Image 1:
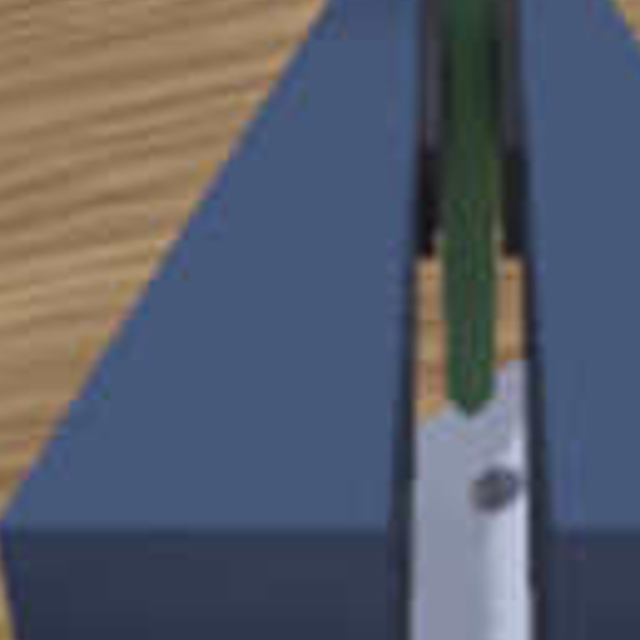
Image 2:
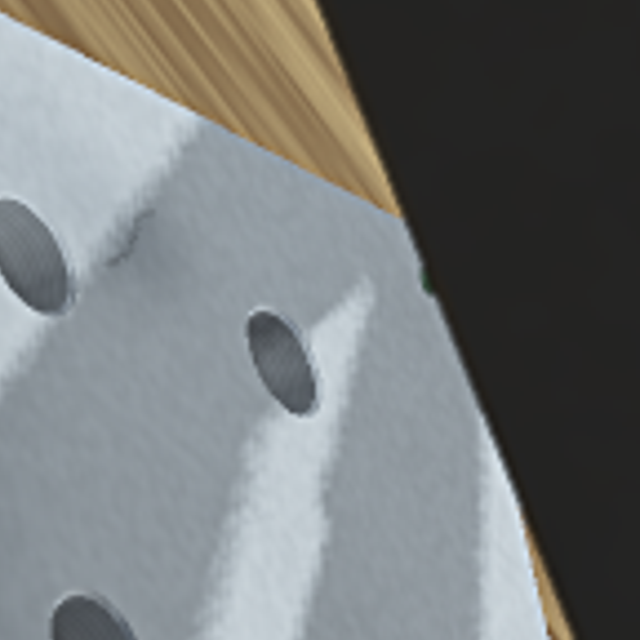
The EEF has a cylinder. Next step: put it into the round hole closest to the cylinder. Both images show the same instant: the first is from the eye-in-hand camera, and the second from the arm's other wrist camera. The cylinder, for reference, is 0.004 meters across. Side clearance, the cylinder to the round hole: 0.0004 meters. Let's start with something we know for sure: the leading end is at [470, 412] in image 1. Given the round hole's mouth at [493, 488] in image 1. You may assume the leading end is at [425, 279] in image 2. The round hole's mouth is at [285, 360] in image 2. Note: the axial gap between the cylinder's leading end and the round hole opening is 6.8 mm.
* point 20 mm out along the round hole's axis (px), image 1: [421, 289]
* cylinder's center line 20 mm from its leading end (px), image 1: [470, 206]
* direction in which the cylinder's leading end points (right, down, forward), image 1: [0.00, 0.83, 0.56]
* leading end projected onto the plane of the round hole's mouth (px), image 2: [290, 342]
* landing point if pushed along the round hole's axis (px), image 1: [493, 477]
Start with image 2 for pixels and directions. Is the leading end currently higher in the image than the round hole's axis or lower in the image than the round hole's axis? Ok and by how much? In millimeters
0.6 mm higher
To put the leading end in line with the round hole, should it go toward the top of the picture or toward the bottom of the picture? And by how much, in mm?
0.6 mm down
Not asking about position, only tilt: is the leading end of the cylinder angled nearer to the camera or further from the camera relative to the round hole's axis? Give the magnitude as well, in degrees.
4° nearer
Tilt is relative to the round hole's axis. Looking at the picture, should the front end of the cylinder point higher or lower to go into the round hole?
lower
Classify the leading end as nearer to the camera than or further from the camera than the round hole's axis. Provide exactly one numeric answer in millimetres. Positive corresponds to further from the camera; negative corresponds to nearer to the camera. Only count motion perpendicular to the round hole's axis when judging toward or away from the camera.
1.1
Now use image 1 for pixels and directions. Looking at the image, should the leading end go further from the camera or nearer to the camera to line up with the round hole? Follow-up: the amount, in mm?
1.2 mm nearer
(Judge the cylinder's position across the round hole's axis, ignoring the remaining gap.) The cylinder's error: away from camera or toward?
Away from the camera.
